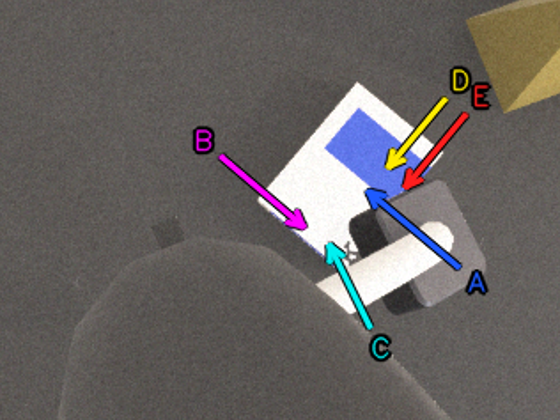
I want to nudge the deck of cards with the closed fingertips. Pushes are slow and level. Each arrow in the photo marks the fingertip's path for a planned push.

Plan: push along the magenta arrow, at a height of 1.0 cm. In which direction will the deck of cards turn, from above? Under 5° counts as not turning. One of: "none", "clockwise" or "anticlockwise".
anticlockwise
